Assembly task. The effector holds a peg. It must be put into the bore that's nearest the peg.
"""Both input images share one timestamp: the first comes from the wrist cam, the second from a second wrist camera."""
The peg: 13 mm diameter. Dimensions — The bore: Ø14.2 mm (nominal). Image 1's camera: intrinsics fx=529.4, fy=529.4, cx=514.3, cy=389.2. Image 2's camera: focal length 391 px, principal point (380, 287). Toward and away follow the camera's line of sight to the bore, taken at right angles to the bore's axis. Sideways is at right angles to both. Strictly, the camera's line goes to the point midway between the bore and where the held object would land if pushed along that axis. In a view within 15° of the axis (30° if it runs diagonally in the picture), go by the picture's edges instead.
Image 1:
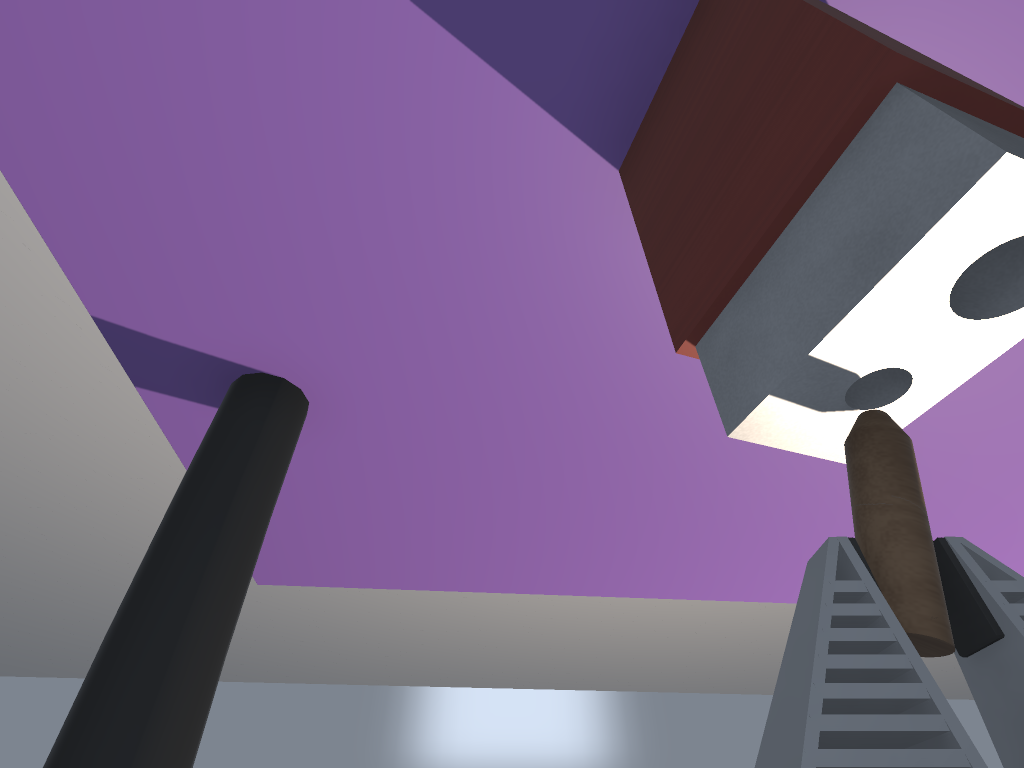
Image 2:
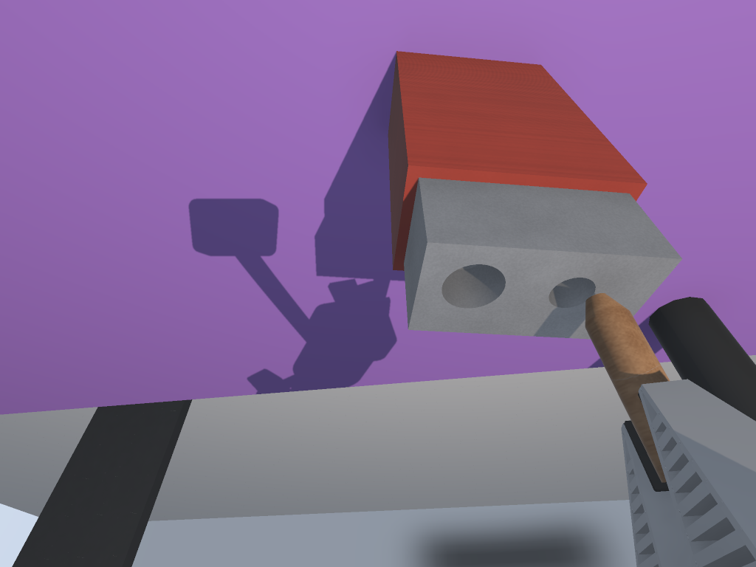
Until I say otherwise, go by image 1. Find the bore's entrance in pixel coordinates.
(878, 389)
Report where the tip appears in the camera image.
(872, 417)
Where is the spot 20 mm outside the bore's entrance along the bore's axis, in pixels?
(924, 459)
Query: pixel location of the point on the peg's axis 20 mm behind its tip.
(884, 491)
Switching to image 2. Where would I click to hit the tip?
(595, 298)
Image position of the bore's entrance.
(571, 293)
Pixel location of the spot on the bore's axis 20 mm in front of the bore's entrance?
(595, 344)
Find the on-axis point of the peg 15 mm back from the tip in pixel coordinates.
(619, 341)
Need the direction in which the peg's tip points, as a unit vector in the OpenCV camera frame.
[-0.18, -0.85, 0.50]
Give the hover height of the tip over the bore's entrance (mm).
3
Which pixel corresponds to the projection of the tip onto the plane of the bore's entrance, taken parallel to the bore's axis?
(591, 290)
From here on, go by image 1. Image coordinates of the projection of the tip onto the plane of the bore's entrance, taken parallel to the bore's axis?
(866, 406)
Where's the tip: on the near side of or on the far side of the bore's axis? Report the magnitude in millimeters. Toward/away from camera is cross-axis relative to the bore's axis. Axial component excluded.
4 mm to the far side
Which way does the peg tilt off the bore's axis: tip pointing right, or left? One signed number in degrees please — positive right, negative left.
+16
